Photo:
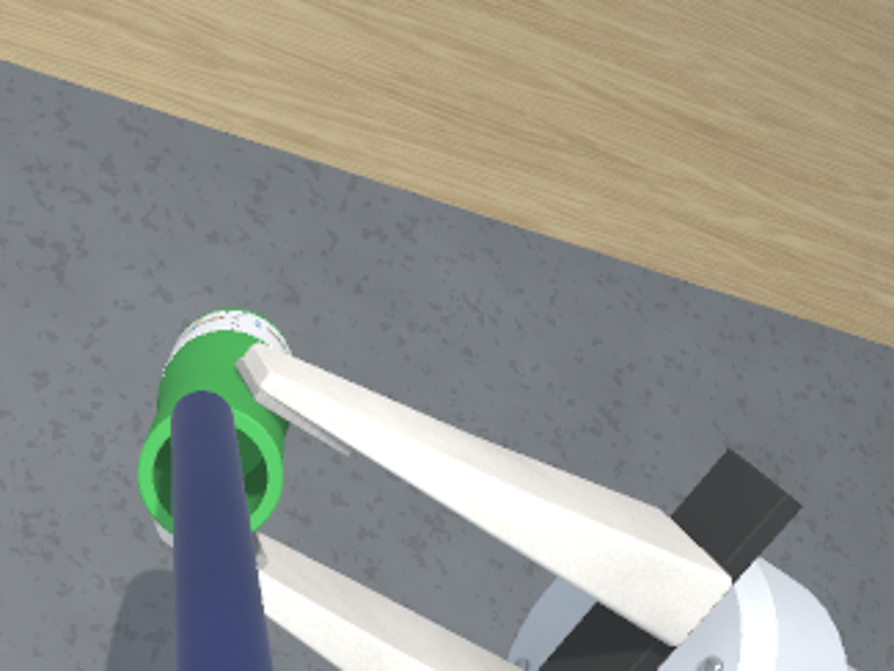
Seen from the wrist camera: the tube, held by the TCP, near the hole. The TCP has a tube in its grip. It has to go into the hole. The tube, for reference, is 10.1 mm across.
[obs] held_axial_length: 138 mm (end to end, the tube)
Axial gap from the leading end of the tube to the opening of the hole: 9 mm
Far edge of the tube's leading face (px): (195, 449)
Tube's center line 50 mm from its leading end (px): (213, 545)

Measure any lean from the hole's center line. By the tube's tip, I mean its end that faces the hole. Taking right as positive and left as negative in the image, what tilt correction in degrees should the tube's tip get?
6°
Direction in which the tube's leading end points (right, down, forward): [-0.06, -0.37, 0.93]
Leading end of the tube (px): (202, 420)
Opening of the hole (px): (210, 476)
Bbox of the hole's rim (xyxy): [152, 421, 267, 531]

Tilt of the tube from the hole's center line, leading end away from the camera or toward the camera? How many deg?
Toward, 3 degrees

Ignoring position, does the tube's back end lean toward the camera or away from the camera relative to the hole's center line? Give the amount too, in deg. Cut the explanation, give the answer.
Away, 3 degrees
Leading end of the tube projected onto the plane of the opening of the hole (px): (205, 407)

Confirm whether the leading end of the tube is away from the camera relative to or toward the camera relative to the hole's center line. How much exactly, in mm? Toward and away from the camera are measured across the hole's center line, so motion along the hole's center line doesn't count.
Toward, 12 mm

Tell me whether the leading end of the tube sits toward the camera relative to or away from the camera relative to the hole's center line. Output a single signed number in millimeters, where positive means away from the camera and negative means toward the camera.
-12
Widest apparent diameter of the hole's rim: 115 px
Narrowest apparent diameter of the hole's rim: 110 px
